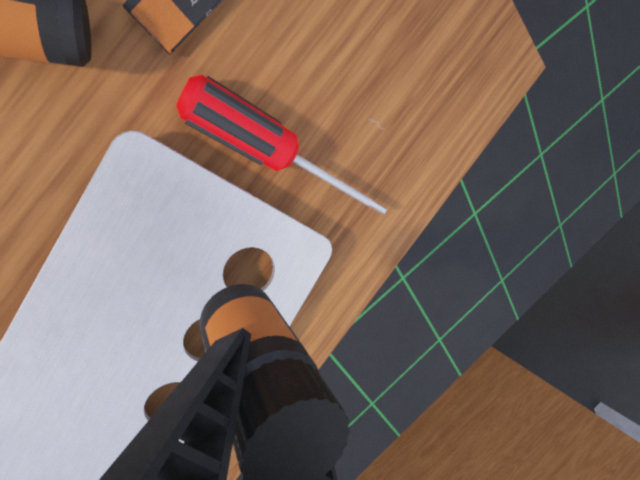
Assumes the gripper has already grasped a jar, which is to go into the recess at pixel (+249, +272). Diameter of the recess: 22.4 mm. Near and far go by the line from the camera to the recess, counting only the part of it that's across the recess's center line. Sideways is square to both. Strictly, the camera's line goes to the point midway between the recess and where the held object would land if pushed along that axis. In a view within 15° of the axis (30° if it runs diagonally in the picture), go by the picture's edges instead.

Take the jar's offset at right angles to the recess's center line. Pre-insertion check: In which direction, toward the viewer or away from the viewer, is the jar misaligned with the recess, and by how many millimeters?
Toward the viewer, 12 mm
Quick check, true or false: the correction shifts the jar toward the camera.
False
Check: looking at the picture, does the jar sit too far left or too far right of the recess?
Too far left
